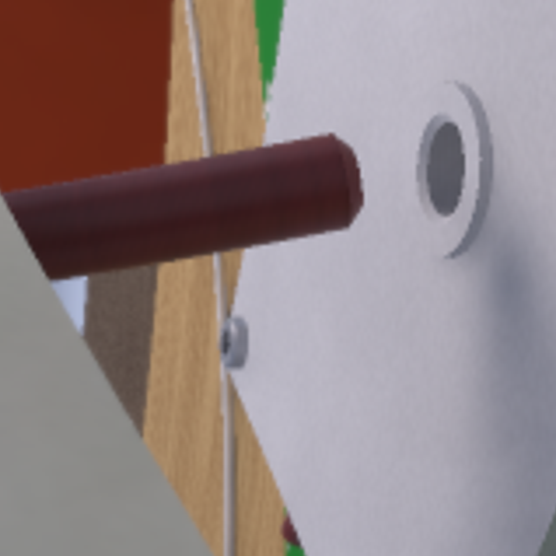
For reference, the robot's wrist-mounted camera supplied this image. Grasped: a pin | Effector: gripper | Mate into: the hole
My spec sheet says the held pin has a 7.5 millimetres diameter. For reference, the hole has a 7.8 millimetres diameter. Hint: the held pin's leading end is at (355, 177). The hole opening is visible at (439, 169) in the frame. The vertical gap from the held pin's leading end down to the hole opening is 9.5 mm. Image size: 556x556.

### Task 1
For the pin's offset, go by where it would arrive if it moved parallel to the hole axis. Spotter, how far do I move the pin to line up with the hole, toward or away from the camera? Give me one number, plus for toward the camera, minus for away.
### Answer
-4.2 mm
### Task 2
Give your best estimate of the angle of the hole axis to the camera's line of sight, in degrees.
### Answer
64
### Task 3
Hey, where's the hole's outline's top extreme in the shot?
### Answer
(441, 121)
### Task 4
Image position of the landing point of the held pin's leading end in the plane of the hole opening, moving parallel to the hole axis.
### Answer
(461, 180)
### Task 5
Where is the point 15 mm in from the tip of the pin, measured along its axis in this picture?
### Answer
(168, 213)
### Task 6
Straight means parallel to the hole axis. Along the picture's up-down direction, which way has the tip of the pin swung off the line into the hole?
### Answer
Upward
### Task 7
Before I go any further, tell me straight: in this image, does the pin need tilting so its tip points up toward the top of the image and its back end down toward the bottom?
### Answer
No
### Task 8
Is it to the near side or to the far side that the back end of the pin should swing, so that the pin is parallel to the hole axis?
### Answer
Near side
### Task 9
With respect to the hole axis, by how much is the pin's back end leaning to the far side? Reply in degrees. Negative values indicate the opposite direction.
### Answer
13
